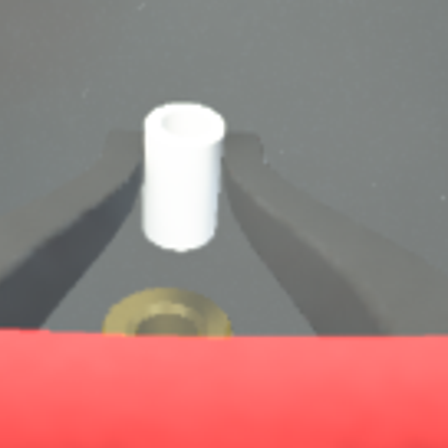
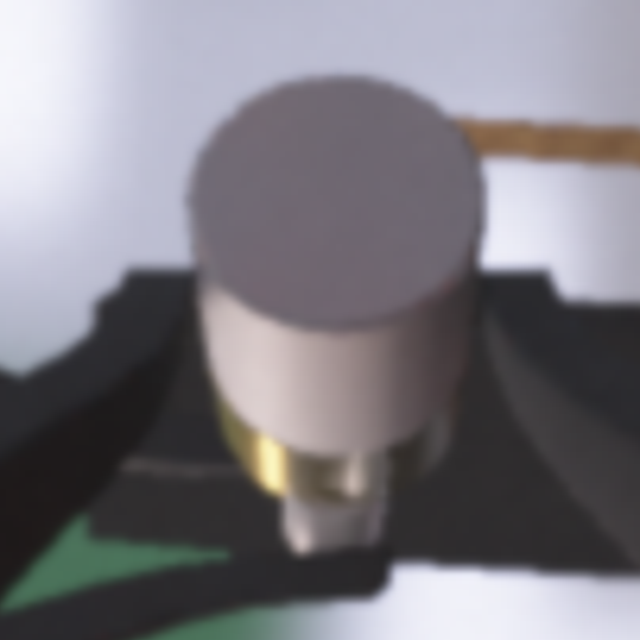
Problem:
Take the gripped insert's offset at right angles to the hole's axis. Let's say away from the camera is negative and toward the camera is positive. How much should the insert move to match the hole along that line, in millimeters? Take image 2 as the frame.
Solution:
+1.8 mm
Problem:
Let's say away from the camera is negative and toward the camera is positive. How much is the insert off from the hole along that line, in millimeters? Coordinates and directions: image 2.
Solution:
-1.8 mm
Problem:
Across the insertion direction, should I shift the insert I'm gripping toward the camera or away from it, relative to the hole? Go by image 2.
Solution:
I should shift it toward the camera.
